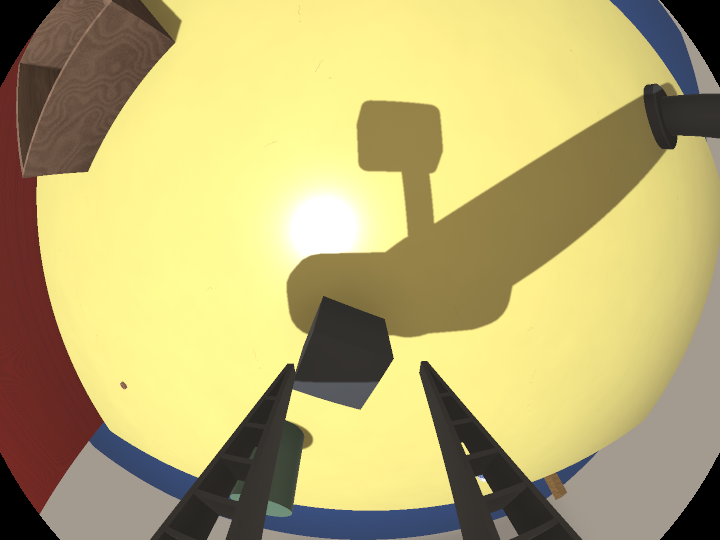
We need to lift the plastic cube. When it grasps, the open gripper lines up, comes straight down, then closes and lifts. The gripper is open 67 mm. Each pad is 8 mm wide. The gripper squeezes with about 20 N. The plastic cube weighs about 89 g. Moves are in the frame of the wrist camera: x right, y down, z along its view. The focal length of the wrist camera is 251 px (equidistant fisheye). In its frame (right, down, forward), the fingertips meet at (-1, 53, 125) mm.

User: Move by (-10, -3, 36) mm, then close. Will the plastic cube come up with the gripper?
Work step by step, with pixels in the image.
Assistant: Open fingertips: (292, 345) and (392, 344)
Their height above the table: 18 mm
Way in: clear.
The fingers overlap it by 28 mm from their tips.
Width at the pads: 55 mm
Once gripped, the pads press on it about 20° from head-on.
Weight: about 89 g
Center of mass: (340, 352), 3 mm horizontally from the middle of where it's gripped
The pads can hold that.
Answer: Yes.
